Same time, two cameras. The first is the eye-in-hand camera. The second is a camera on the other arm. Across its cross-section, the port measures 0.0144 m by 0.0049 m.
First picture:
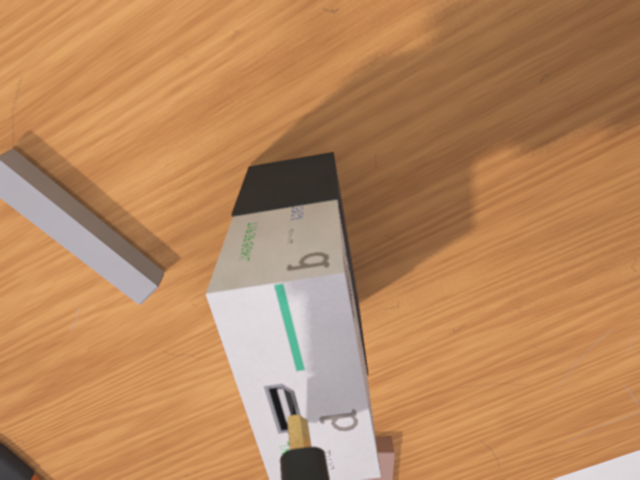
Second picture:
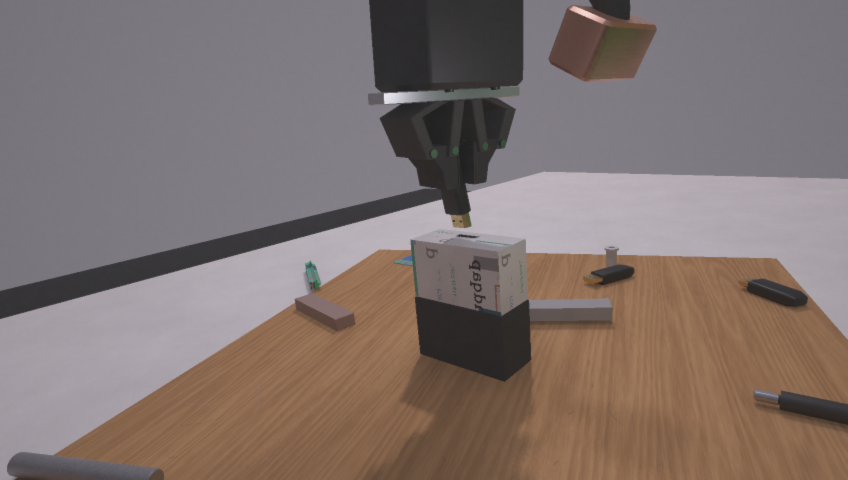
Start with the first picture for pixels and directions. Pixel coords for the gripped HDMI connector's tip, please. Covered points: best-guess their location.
(298, 434)

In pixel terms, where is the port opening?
(284, 408)

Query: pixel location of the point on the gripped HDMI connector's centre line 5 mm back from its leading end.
(300, 453)

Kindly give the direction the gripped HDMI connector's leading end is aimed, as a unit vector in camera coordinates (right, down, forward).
[-0.15, -0.51, 0.85]

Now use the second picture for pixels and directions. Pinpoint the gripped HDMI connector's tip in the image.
(461, 226)

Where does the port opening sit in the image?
(466, 236)

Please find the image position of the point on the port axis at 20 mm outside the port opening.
(464, 204)

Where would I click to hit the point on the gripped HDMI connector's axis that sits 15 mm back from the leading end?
(456, 203)

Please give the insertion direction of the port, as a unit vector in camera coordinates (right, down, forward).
[0.09, 0.97, 0.25]

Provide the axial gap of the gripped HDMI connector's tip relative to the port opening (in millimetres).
6.9

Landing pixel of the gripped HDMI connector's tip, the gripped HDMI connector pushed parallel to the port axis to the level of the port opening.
(462, 237)

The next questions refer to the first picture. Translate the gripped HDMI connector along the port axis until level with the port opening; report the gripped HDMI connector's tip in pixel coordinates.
(298, 411)

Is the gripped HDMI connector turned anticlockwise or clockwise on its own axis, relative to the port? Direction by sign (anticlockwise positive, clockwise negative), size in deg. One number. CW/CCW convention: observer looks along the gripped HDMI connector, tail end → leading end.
-10

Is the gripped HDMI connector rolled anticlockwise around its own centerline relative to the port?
No

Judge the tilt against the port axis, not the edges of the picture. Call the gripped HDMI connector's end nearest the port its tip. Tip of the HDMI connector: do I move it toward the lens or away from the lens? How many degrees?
Away from the lens, 2°

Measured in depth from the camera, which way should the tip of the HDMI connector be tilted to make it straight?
Away from the camera

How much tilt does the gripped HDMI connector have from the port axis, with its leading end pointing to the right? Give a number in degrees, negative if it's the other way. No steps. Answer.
-8

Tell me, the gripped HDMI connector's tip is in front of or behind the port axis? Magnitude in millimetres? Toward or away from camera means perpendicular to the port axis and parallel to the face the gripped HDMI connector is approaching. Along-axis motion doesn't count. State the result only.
0.6 mm behind
